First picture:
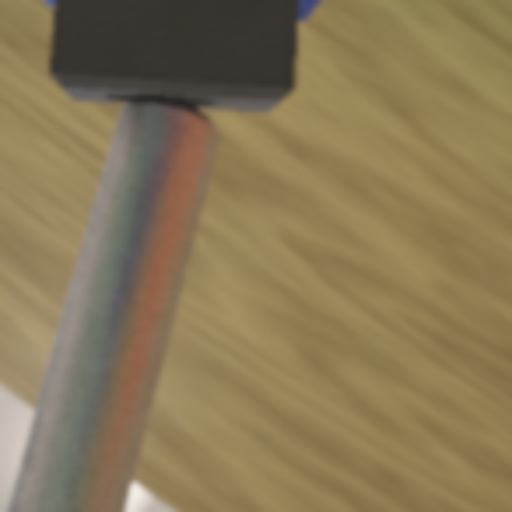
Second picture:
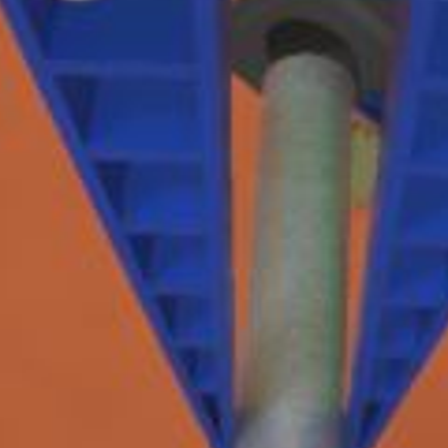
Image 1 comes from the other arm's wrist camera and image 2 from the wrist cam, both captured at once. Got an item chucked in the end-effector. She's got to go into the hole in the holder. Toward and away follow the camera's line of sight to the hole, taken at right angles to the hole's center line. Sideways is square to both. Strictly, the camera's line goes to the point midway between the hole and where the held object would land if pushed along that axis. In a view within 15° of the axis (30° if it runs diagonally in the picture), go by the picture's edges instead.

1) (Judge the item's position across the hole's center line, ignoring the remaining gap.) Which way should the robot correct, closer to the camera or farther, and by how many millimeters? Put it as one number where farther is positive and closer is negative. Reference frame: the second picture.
-3 mm
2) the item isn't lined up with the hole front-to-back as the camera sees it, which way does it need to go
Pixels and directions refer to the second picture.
forward, toward the camera
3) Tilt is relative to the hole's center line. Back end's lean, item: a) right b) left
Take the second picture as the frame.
a
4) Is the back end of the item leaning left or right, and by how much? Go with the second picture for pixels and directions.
Right, 19°
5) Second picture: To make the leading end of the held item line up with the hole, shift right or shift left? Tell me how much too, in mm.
2 mm left
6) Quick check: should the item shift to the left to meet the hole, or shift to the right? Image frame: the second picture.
It should shift to the left.
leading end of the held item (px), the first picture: (173, 114)
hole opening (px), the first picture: (161, 100)
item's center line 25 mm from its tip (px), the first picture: (132, 266)
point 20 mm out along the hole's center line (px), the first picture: (154, 227)
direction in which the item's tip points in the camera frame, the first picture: [0.22, -0.85, 0.48]
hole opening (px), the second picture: (311, 57)
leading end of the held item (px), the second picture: (309, 77)
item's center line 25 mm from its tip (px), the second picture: (303, 186)
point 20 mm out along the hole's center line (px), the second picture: (266, 134)
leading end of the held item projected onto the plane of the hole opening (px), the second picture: (314, 69)
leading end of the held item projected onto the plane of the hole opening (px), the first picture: (174, 100)
